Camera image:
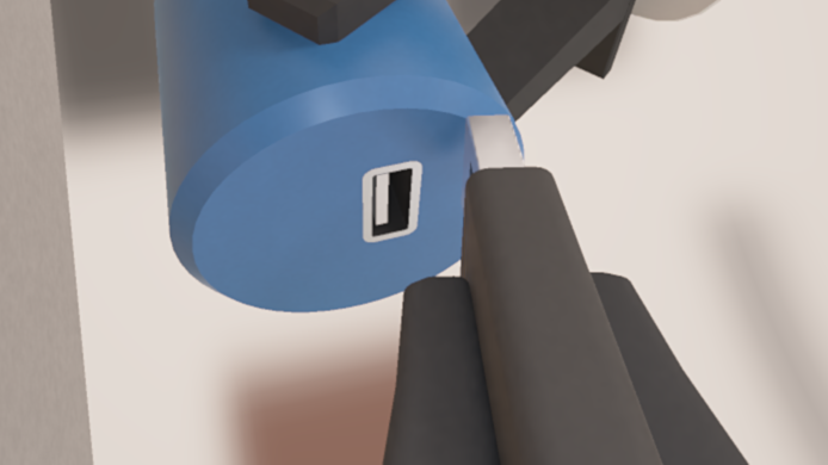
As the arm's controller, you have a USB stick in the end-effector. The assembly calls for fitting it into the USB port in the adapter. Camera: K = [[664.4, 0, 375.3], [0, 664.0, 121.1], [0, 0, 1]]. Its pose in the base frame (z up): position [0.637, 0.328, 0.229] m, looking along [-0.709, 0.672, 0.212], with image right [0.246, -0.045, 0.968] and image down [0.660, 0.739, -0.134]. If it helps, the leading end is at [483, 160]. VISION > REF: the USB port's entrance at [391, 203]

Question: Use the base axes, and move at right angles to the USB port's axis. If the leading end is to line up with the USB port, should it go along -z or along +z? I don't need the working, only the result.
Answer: -z
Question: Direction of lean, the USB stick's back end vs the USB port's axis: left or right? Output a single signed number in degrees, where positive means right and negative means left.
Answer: -9.4
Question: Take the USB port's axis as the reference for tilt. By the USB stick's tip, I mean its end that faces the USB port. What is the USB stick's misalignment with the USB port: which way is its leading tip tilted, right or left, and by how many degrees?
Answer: Right, 9.4 degrees
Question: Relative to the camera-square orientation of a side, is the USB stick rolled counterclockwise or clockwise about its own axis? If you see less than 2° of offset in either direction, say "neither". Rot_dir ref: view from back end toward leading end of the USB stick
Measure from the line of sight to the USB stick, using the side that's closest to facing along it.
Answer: clockwise
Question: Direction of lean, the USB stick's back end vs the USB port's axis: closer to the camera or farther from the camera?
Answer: closer
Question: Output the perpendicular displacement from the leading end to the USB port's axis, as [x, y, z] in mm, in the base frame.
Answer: [-0.4, 8.6, -9.0]
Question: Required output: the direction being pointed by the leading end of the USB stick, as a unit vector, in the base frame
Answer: [-0.96, 0.16, 0.24]
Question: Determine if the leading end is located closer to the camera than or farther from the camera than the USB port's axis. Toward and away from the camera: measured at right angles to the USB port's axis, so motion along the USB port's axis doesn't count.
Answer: closer
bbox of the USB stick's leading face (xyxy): [460, 113, 509, 203]
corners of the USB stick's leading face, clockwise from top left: [465, 114], [509, 113], [500, 202], [460, 203]
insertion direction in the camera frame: [-0.26, -0.70, 0.66]
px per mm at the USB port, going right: 8.5
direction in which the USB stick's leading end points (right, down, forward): [-0.01, -0.55, 0.83]
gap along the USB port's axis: 2.7 mm
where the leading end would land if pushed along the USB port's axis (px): [474, 142]
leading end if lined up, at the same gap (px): [397, 222]
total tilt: 19.7°
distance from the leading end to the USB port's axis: 12.5 mm
